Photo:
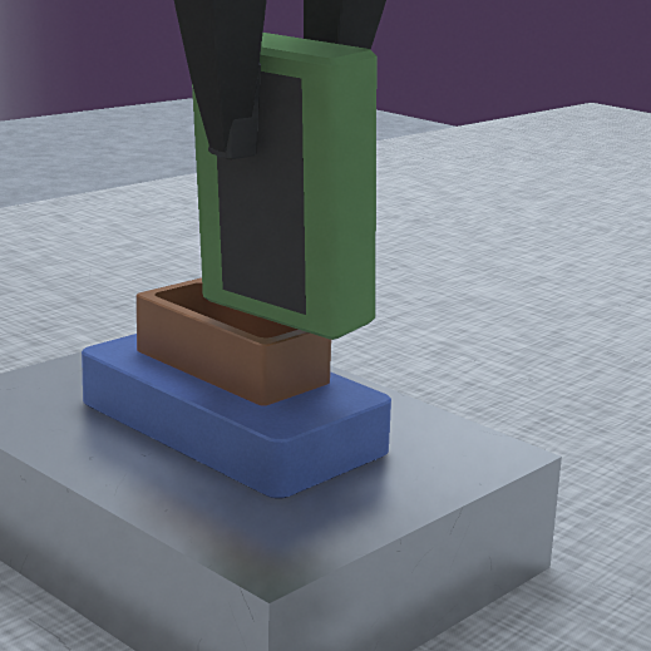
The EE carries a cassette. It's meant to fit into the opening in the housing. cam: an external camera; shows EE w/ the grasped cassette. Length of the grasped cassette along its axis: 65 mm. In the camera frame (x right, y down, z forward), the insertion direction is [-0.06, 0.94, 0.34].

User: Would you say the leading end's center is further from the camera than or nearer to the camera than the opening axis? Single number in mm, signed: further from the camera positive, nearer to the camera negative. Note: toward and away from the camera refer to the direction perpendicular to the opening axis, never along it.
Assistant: -17
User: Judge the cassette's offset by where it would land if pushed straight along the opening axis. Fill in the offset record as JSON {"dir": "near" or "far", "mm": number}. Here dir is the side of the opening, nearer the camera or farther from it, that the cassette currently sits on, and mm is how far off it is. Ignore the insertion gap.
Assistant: {"dir": "near", "mm": 17}
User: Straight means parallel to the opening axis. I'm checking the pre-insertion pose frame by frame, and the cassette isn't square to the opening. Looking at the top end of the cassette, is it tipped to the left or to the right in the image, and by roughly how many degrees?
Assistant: To the left, about 3°
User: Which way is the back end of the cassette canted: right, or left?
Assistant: It's canted left.
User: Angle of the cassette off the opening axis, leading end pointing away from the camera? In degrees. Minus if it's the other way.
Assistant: 2
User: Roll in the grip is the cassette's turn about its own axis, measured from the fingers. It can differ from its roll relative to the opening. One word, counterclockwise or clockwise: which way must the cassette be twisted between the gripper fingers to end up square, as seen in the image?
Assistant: clockwise
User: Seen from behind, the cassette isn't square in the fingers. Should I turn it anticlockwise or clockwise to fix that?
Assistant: clockwise
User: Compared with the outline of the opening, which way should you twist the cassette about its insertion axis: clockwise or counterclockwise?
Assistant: Twist it clockwise.
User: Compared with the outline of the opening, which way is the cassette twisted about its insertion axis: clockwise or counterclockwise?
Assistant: It's twisted counterclockwise.
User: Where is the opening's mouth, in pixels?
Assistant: (232, 308)
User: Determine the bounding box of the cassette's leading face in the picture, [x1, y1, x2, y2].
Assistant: [206, 284, 371, 340]
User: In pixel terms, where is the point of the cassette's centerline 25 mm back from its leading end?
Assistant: (285, 213)
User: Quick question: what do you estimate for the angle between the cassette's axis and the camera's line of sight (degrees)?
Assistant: 68
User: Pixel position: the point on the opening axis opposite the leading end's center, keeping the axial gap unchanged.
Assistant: (232, 287)
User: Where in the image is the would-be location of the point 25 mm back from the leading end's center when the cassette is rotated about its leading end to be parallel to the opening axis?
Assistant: (290, 212)
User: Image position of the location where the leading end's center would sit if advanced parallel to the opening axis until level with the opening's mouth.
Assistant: (287, 332)
